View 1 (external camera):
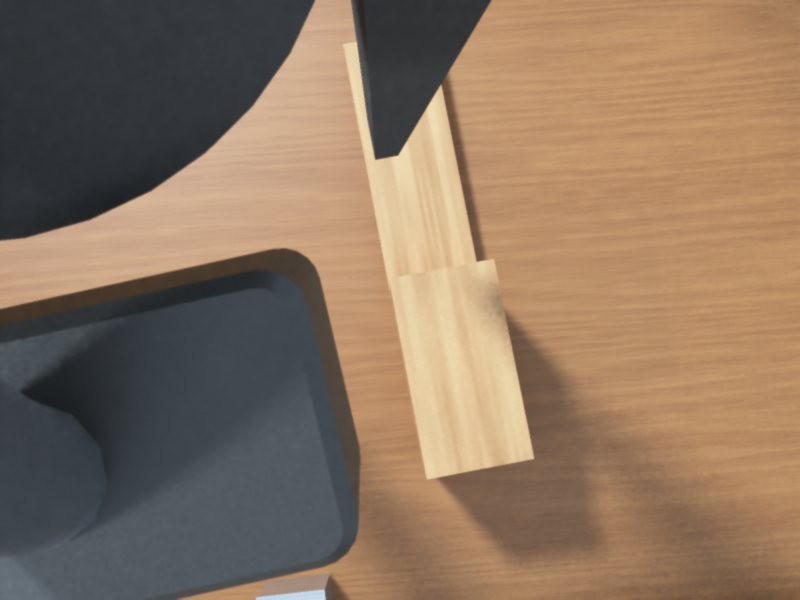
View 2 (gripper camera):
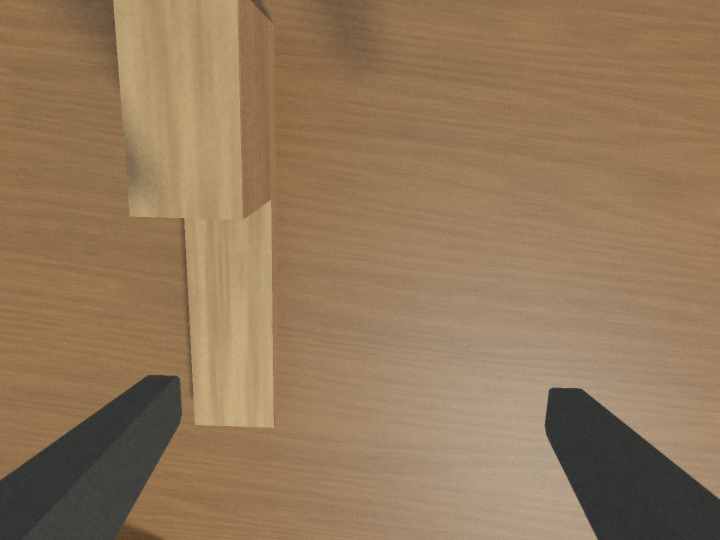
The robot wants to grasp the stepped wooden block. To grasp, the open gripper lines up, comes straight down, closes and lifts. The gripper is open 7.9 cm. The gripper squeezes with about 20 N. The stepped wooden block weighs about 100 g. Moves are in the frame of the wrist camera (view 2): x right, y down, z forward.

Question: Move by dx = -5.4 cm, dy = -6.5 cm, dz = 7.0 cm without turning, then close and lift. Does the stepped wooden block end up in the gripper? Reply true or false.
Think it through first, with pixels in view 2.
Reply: Open fingertips: (89, 159) and (319, 165)
Their height above the table: 3.3 cm
Way in: clear.
The fingers overlap it by 2.7 cm from their tips.
Width at the pads: 3.3 cm
Once gripped, the pads press on it head-on.
Weight: about 100 g
Center of mass: (216, 165), 0.2 cm horizontally from the middle of where it's gripped
The pads can hold that.
Answer: true
